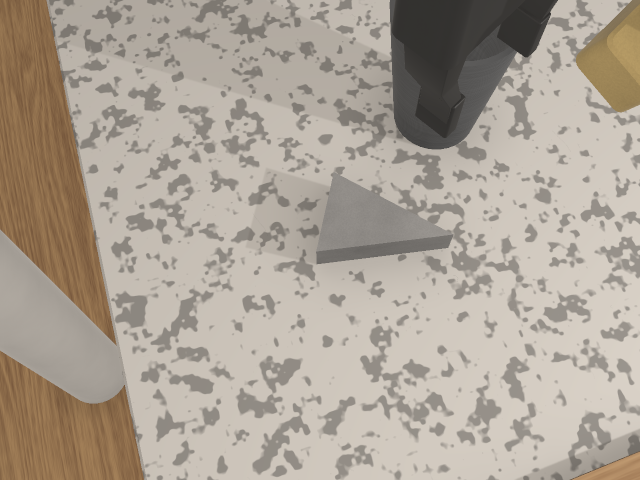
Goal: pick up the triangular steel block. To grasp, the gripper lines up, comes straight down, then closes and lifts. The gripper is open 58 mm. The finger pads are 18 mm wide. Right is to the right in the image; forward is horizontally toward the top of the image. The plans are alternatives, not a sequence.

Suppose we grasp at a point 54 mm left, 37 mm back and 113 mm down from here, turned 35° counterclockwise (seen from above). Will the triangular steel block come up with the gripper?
Yes

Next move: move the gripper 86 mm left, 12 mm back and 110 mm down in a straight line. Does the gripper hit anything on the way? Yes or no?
Yes

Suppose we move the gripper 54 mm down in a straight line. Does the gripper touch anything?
Yes.
